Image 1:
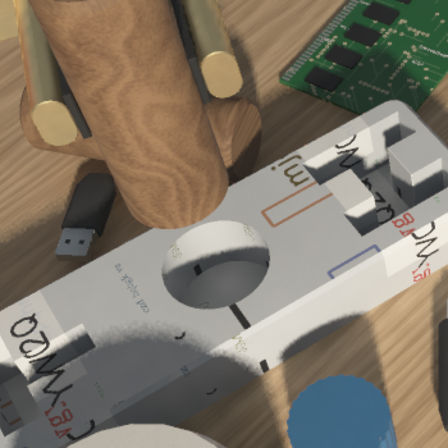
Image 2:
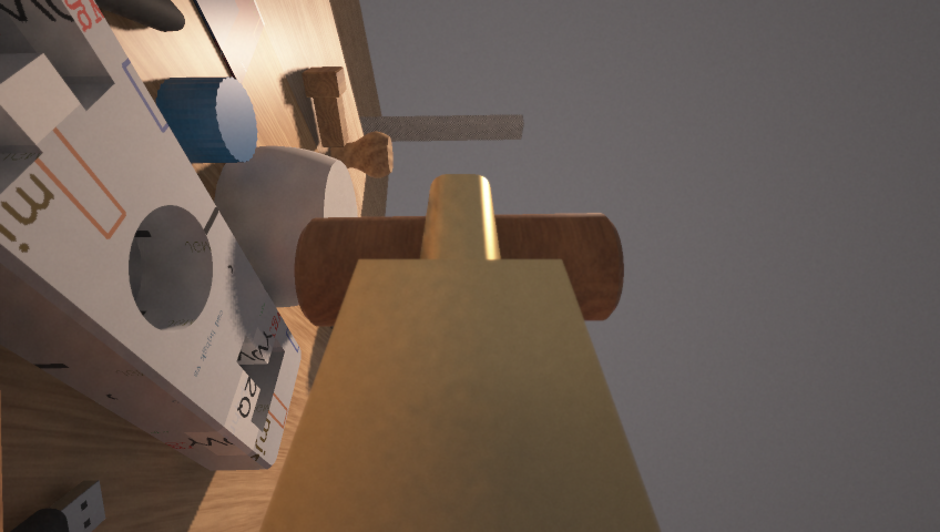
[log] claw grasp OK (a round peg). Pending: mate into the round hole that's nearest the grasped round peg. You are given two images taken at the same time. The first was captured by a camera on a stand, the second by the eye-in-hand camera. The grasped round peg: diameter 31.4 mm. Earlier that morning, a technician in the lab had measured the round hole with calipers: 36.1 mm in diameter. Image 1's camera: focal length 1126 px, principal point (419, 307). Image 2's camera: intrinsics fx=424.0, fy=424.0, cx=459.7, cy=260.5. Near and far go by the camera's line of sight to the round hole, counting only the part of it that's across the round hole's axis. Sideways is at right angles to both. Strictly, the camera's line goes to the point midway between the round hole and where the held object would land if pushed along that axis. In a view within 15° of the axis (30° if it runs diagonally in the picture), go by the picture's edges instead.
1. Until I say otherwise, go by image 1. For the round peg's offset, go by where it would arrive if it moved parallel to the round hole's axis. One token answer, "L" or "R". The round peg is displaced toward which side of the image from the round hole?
L

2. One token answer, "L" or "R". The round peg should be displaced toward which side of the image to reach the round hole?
R

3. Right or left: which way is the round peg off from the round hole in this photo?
It's off to the left.
